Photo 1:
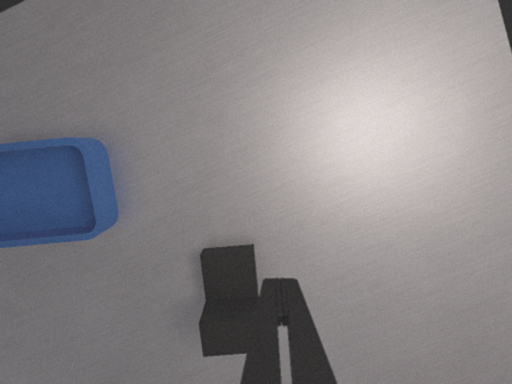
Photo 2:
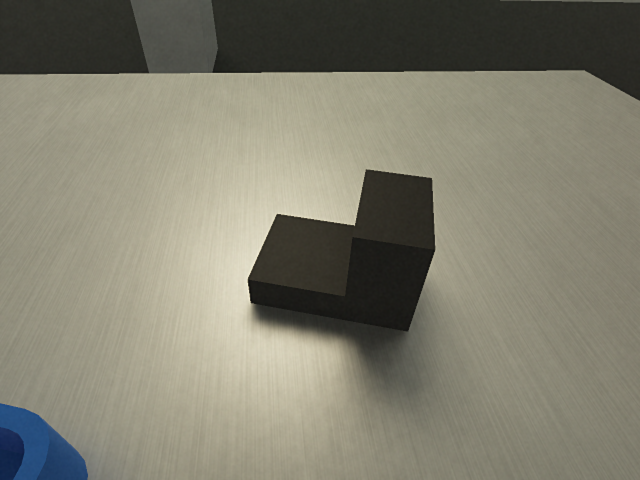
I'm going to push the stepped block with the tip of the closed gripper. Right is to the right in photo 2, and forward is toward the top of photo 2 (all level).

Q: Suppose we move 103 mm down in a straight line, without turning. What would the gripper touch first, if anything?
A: Nothing
